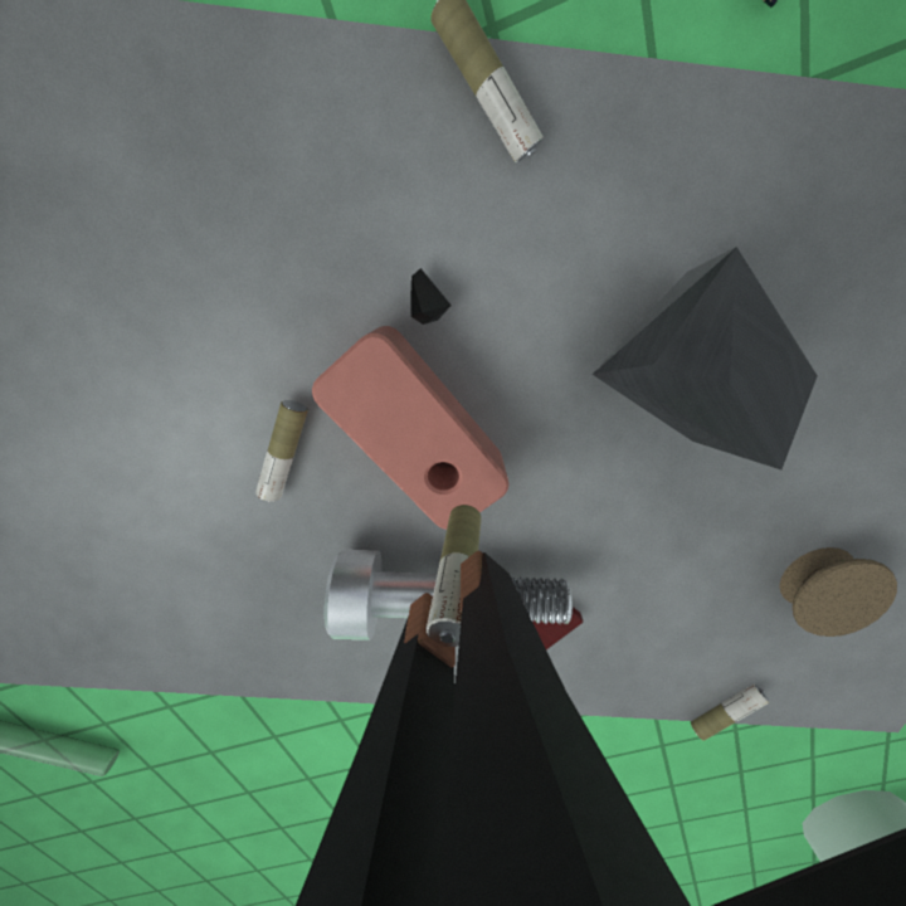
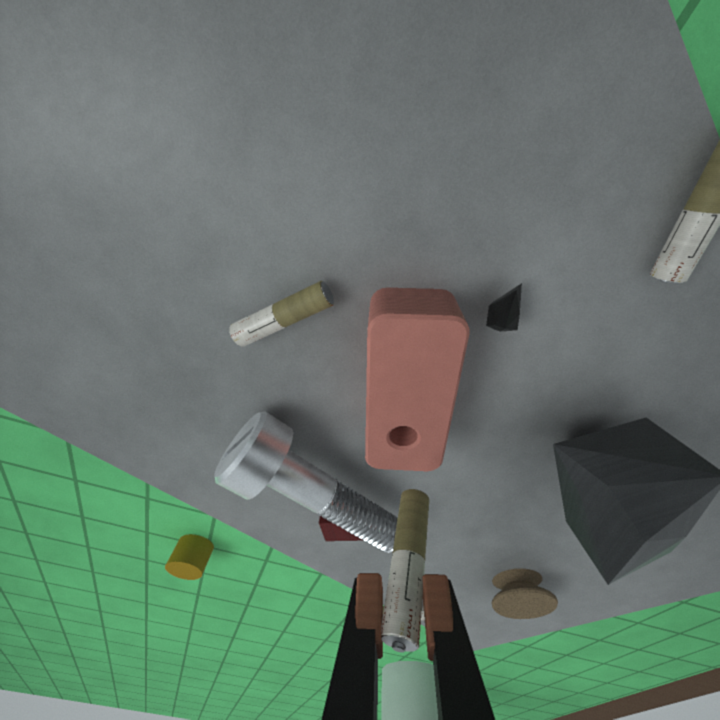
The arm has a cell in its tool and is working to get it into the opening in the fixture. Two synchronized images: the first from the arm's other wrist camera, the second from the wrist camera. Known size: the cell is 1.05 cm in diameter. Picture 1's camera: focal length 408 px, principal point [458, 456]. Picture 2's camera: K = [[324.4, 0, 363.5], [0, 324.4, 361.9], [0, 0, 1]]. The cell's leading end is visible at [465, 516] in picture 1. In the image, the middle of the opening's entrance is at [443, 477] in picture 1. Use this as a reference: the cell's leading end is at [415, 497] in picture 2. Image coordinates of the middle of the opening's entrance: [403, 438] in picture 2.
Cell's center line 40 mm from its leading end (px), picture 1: [450, 619]
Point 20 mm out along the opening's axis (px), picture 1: [441, 504]
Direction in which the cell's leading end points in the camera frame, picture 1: [0.11, -0.50, 0.86]
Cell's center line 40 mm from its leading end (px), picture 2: [401, 625]
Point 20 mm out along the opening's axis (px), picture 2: [406, 478]
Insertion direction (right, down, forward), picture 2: [0.05, -0.54, 0.84]
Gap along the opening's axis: 22.1 mm
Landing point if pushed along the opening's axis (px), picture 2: [411, 451]
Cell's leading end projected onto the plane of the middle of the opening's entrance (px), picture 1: [464, 485]
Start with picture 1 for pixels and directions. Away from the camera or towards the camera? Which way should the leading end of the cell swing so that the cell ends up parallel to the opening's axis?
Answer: Away
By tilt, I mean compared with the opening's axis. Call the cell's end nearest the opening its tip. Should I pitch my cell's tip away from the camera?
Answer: Yes.
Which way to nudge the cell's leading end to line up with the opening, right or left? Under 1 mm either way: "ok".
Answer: Left
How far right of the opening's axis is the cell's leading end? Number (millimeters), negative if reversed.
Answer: +7.9
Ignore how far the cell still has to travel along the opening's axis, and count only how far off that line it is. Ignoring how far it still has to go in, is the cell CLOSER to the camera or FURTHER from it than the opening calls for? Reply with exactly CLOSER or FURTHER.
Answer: FURTHER
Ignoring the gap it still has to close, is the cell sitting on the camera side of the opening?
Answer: No
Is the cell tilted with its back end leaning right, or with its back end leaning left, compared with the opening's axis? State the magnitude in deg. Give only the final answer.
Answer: Left, 7 deg
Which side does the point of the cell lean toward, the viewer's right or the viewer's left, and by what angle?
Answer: The viewer's right, 7°
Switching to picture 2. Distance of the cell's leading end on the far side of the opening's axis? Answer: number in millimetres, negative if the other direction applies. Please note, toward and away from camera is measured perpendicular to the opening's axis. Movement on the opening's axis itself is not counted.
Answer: +8.1
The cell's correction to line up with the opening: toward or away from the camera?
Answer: Toward
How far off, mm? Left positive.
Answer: -2.9 mm
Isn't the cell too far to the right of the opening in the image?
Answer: Yes
